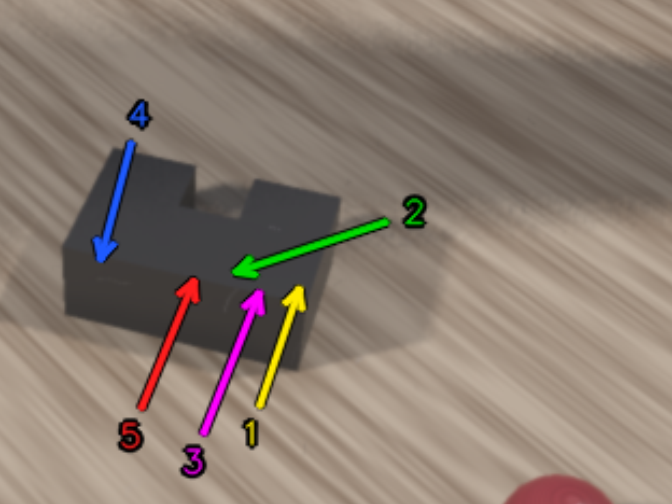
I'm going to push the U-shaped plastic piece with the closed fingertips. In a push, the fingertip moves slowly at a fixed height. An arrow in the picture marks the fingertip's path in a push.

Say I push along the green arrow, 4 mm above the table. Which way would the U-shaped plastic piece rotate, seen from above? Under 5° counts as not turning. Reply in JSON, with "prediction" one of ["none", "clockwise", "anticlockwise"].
{"prediction": "clockwise"}
